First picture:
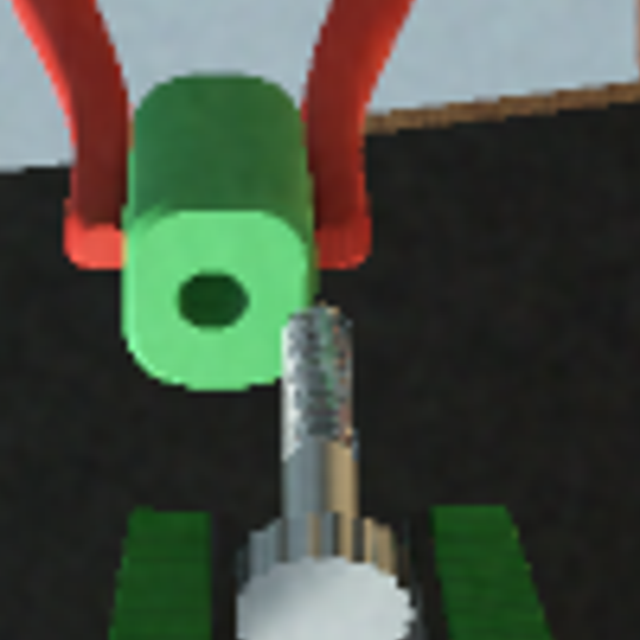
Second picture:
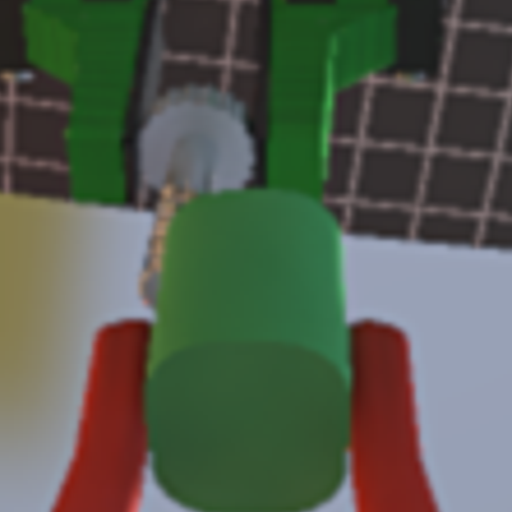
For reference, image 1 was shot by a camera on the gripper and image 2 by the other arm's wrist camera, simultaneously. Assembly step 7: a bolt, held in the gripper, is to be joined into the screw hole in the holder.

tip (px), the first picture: [317, 327]

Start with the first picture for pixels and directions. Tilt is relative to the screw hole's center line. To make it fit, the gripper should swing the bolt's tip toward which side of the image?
Left
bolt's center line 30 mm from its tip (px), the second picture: [195, 156]
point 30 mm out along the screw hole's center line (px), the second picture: [265, 120]
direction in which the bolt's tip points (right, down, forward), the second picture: [-0.04, 0.30, -0.95]
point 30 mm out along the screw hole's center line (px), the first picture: [215, 517]
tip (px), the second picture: [166, 292]
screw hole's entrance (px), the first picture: [212, 301]
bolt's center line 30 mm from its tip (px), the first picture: [321, 567]
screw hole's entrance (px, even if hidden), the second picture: [260, 273]
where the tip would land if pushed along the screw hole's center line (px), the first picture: [317, 324]

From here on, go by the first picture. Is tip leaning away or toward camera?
toward

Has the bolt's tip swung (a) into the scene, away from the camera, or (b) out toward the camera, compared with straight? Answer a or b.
b
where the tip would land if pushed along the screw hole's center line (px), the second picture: [165, 294]

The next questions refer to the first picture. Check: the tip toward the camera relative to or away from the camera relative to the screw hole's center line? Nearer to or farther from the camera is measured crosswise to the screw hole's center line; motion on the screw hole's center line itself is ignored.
away

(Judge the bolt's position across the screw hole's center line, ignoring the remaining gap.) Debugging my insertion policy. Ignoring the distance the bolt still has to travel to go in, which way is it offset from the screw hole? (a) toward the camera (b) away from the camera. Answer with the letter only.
b

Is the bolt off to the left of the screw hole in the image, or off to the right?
It's off to the right.

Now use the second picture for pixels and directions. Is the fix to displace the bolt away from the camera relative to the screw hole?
No

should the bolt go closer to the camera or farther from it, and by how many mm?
closer to the camera, 4 mm
